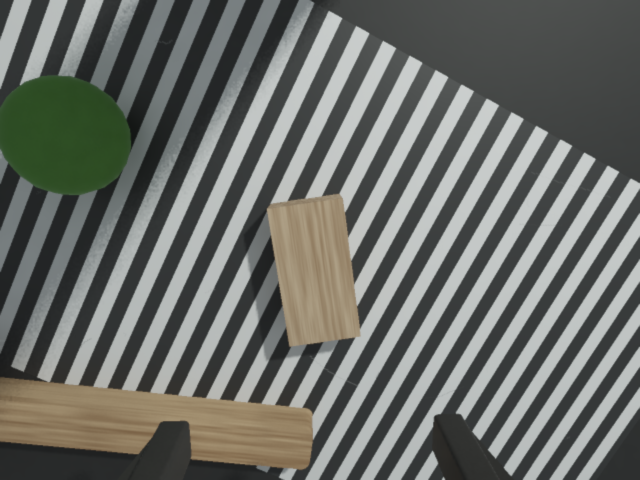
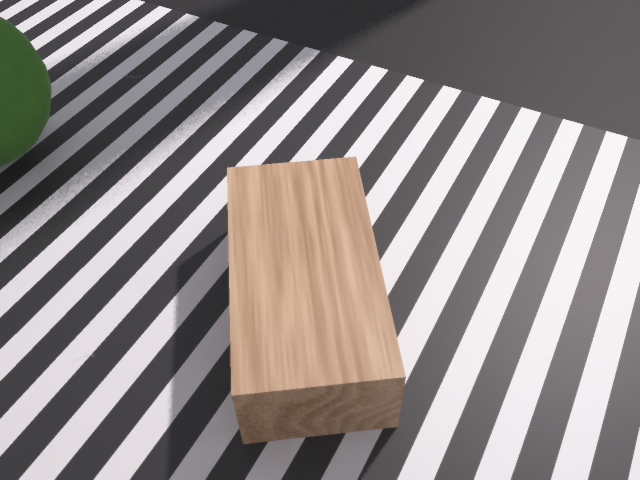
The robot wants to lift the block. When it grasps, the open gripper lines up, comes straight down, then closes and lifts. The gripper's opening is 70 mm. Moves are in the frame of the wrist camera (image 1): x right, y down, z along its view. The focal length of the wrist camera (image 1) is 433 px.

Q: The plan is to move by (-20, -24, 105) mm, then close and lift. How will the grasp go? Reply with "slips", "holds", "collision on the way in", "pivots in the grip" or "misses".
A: collision on the way in
